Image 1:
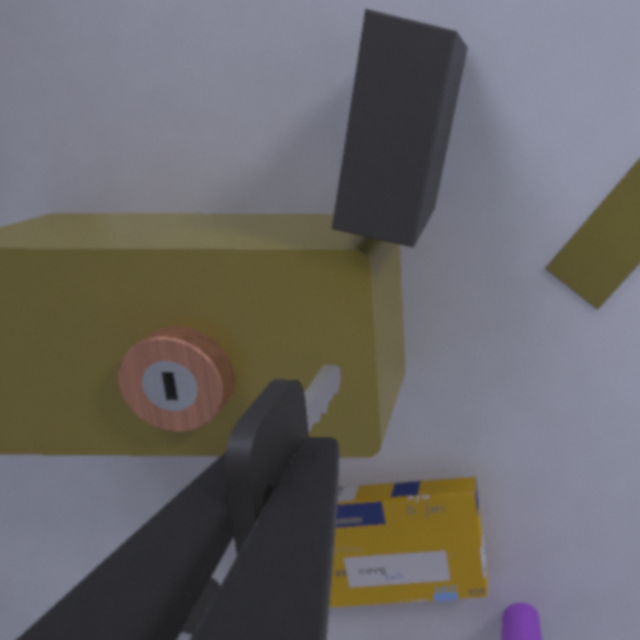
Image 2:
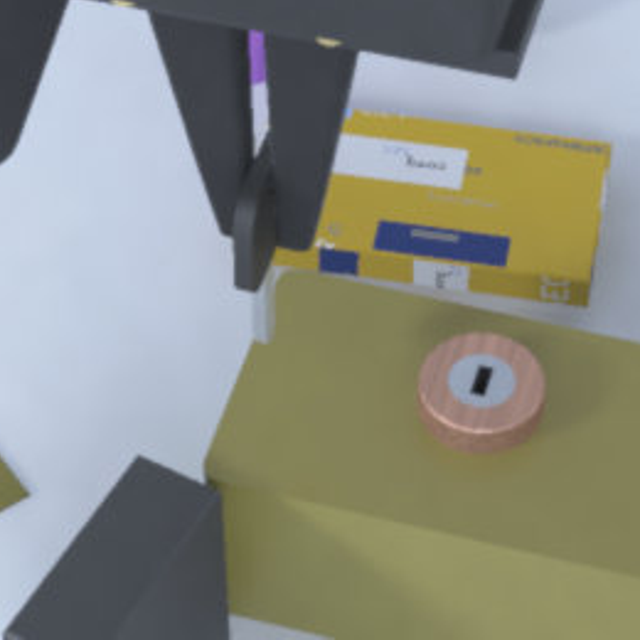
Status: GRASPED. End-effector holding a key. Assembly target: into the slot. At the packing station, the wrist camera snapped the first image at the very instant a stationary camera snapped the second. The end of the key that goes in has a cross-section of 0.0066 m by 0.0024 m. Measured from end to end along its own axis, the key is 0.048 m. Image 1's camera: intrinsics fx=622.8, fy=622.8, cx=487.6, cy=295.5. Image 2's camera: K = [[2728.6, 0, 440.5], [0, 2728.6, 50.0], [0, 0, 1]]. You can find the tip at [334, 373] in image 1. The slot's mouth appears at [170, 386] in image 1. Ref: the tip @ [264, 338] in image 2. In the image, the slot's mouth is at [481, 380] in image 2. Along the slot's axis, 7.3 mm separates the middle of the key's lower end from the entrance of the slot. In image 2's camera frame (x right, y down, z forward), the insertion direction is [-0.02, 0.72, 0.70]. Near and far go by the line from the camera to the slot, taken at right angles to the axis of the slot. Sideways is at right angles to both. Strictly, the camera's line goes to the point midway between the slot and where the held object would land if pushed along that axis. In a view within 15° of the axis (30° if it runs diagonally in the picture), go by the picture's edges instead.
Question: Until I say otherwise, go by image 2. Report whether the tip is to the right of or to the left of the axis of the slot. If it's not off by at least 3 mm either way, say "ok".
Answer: left

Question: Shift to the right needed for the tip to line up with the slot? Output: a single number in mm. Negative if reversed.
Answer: +40

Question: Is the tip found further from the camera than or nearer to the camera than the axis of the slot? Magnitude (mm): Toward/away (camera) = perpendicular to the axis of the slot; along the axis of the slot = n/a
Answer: further, 4 mm

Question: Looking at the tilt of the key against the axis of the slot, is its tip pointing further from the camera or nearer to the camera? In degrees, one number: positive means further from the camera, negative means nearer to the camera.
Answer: 0

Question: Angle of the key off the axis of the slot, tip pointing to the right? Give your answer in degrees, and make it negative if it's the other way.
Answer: -1

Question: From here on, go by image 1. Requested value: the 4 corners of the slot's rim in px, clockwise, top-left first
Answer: [161, 372], [173, 372], [178, 400], [166, 400]

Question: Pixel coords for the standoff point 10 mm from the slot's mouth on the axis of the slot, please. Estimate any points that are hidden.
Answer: [146, 407]

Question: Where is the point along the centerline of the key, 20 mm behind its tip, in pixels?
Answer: [305, 420]

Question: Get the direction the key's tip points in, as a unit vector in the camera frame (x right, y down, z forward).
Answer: [0.03, -0.31, 0.95]

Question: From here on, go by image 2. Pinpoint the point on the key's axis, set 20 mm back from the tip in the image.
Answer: [264, 267]

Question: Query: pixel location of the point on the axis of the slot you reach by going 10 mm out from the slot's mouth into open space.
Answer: [483, 346]

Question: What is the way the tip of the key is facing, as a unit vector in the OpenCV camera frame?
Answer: [-0.04, 0.71, 0.70]

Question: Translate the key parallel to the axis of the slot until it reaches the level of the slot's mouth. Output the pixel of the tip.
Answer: [265, 363]

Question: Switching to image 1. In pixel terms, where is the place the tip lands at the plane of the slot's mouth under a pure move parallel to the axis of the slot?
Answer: [342, 359]

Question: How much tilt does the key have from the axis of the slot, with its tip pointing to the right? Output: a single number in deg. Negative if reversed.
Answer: +1

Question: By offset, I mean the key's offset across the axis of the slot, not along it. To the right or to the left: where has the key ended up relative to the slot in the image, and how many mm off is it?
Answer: To the right, 25 mm

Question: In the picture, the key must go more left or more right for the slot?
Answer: More left
